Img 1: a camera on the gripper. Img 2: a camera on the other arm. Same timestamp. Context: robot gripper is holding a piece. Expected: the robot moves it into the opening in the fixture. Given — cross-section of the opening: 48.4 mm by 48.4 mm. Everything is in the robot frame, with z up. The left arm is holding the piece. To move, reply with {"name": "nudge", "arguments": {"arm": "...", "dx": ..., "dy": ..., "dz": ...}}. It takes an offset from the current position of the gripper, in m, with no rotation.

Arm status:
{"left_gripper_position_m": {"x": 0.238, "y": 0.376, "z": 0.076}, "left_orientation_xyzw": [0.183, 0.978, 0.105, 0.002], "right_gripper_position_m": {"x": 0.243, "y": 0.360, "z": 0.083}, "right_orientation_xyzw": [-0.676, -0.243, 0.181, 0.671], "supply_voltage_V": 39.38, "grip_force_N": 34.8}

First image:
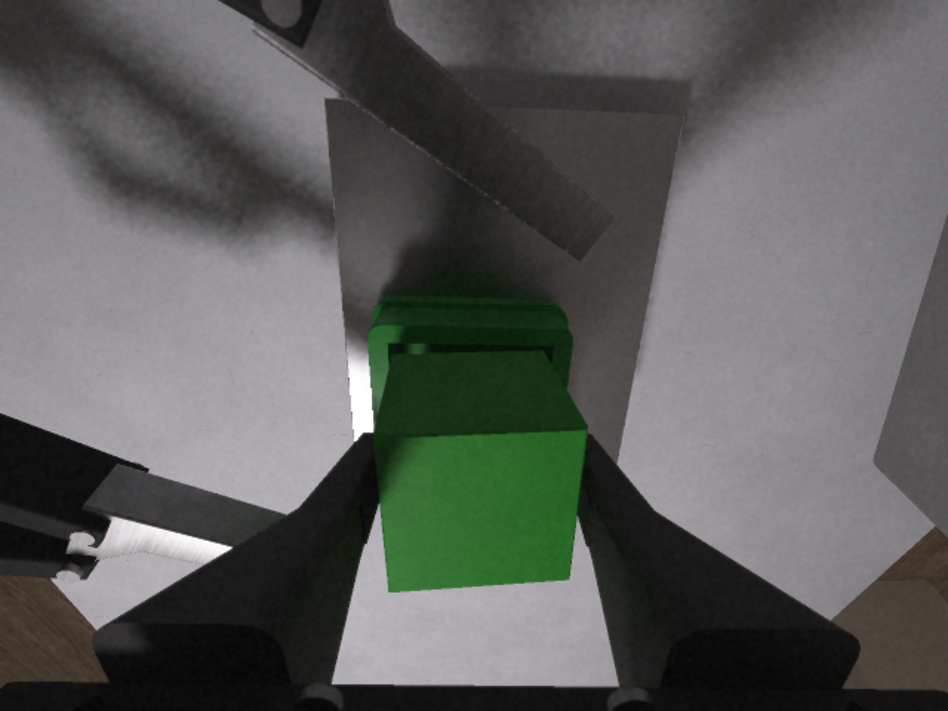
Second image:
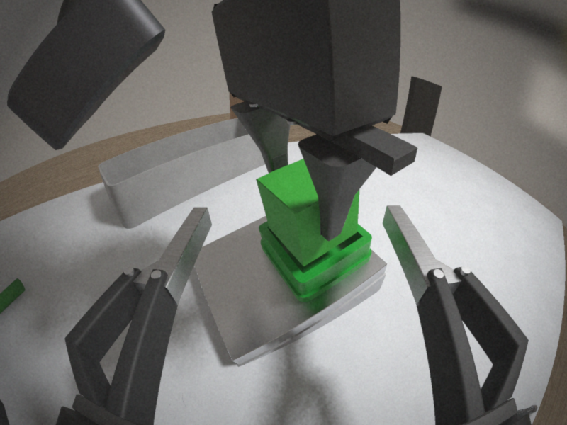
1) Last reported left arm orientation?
[0.183, 0.978, 0.105, 0.002]
